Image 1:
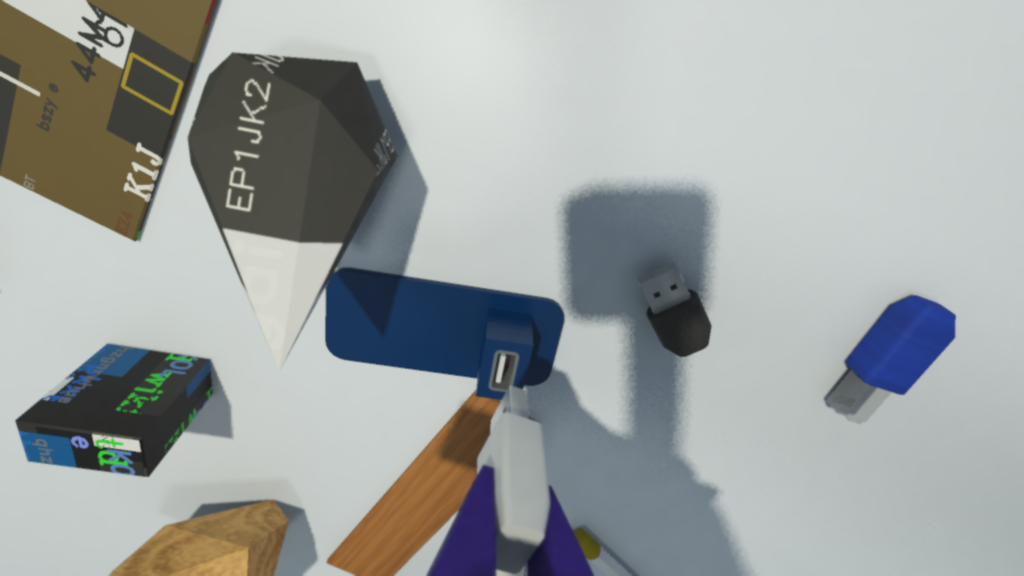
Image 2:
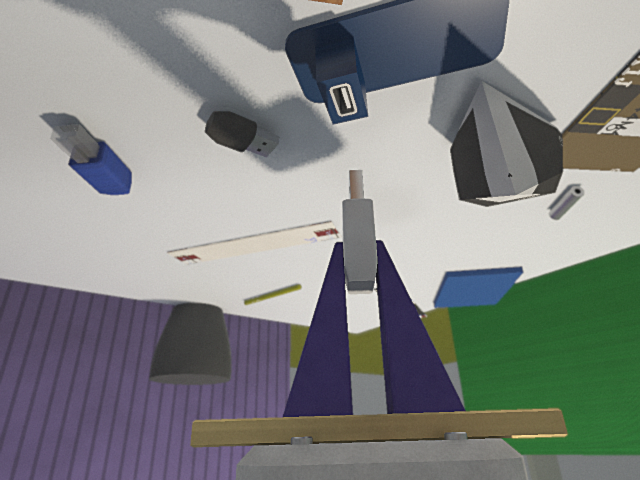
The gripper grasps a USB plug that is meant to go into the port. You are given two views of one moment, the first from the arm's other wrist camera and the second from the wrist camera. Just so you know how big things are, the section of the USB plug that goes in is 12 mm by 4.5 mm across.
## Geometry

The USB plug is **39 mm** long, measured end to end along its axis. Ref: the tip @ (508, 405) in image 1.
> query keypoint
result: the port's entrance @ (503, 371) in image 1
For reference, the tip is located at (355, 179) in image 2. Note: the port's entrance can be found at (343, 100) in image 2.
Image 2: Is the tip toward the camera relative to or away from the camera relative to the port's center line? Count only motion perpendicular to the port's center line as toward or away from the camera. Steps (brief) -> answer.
Image 2: tip at (355, 179), port at (343, 100)
Image 1: tip at (508, 405), port at (503, 371)
Let g be the gap along the axis, d the offset away from image 2's camera, and s the offset to the right in image 2
s ≈ 1.8 mm
In image 2 it looks 25.9 mm out along the axis: 0.71 g + 0.71 d - 0.01 s = 25.9
In image 1 it looks 8.1 mm out along the axis: 0.6 g - 0.76 d - 0.25 s = 8.1
Solving: g = 26.7 mm, d = 9.8 mm
Final answer: Away

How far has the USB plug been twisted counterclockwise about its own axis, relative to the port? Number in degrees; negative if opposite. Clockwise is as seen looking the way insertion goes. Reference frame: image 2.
-14

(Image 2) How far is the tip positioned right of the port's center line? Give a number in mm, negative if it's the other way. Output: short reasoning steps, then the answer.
Tip at (355, 179), port at (343, 100)
Gap along the axis ≈ 26.9 mm
Pushed straight in, it lands at (350, 119)
Its miss has a component of 5.0 px right
Scale that way ≈ 2.78 px/mm
Offset = 5.0 / 2.78 = 1.8 mm
Final answer: 1.8

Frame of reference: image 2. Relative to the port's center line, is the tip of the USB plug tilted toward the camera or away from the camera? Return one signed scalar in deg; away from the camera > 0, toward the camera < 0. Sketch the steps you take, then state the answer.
Tip at (355, 179)
30 mm back along its center line: (359, 260)
If it were straight, that would be at (361, 259)
The difference has a component of 0.4 px away from the camera
At about 1.27 px/mm, that's 0.4 / 1.27 = 0.3 mm
Its tail end leans asin(0.3 / 30) = 1° that way, so its tip points toward the camera
Final answer: -1

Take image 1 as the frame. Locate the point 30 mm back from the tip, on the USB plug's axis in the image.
(511, 508)

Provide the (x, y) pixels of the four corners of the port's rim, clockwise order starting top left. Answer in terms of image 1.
(498, 352), (516, 355), (508, 389), (491, 387)

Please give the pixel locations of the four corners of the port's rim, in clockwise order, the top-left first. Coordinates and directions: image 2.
(331, 89), (347, 85), (355, 111), (340, 114)

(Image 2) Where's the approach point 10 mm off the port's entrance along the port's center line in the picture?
(345, 122)

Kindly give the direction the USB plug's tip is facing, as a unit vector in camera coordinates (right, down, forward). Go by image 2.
[-0.01, -0.90, 0.43]

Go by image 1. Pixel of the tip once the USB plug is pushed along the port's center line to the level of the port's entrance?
(508, 343)

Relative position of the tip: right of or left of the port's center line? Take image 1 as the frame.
Right

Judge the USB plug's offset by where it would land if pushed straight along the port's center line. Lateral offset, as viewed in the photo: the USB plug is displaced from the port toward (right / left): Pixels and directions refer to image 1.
Right
